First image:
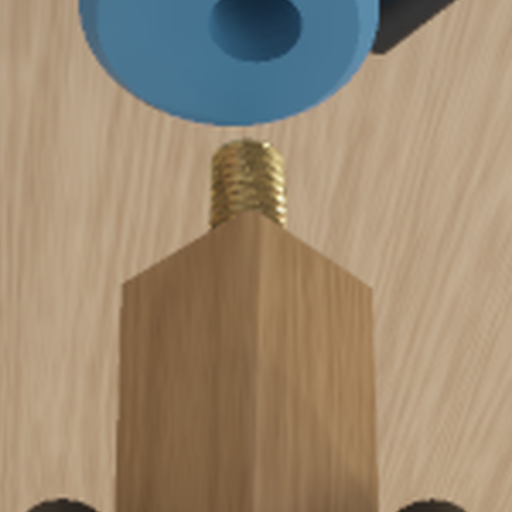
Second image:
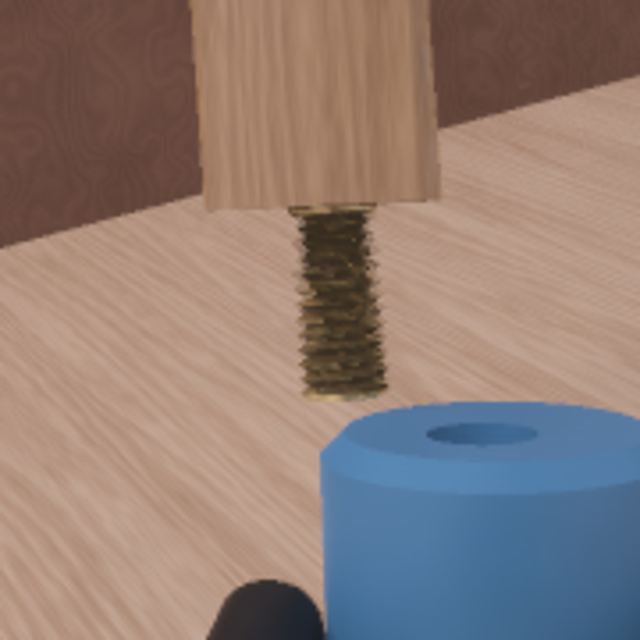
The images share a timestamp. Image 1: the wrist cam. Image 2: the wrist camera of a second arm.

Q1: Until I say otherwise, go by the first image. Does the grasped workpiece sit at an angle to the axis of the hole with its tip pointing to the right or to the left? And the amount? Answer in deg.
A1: 1° left
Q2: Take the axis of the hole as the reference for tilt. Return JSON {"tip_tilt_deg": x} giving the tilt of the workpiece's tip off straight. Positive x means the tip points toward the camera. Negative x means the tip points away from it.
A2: {"tip_tilt_deg": 3}
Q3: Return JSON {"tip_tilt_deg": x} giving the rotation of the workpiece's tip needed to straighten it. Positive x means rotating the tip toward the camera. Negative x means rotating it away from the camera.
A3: {"tip_tilt_deg": -3}
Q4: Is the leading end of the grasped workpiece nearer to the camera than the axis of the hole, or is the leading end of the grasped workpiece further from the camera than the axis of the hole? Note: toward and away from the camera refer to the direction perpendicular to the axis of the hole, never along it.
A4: further
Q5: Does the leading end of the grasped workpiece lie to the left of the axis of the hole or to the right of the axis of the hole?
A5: left
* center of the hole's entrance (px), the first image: (255, 26)
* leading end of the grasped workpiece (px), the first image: (247, 162)
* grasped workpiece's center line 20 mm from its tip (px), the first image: (247, 287)
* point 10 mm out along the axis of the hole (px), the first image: (253, 85)
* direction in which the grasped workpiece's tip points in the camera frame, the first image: [-0.01, -0.86, 0.51]
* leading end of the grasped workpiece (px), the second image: (346, 395)
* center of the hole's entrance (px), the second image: (482, 433)
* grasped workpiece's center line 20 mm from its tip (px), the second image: (332, 209)
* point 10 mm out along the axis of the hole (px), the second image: (482, 331)
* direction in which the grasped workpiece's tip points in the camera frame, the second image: [0.05, 0.98, 0.21]
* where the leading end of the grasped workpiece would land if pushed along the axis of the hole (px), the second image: (346, 405)
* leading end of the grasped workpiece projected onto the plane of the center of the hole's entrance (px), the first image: (247, 155)
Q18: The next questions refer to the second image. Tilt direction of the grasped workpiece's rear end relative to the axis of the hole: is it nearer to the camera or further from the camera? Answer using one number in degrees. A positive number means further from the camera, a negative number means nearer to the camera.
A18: 1
